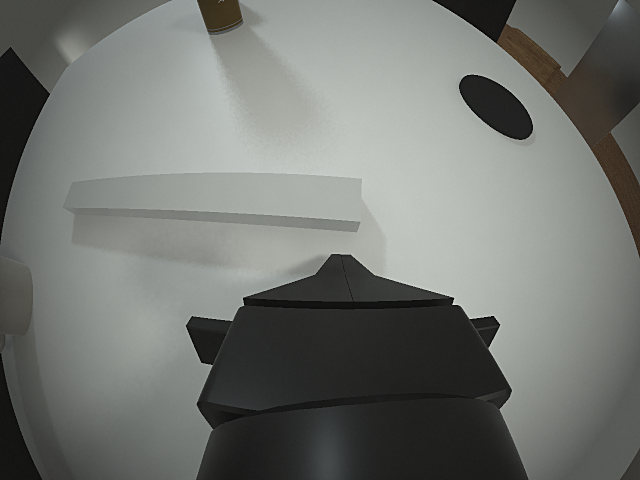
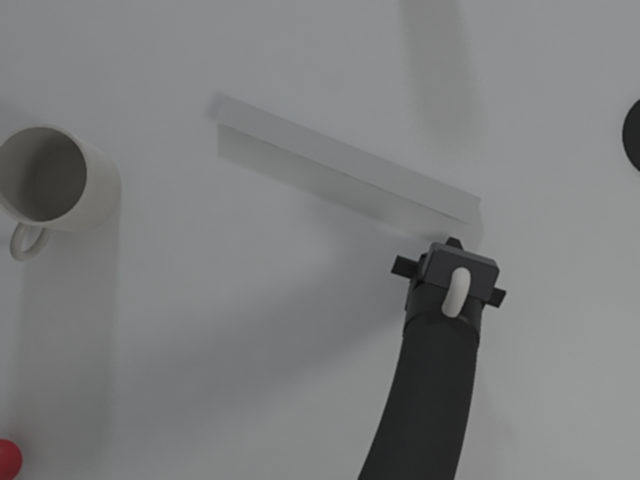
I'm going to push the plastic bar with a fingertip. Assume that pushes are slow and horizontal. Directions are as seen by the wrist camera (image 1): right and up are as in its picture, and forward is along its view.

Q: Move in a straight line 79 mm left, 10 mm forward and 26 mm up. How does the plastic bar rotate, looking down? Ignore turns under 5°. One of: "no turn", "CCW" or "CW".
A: no turn
